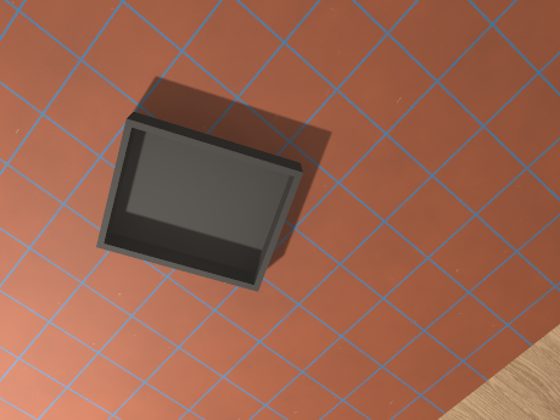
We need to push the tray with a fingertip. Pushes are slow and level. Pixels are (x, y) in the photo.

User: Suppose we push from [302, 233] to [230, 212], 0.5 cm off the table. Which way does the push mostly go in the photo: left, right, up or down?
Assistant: left

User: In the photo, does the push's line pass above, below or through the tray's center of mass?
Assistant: Through it

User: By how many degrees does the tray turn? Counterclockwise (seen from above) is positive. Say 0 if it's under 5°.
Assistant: 0
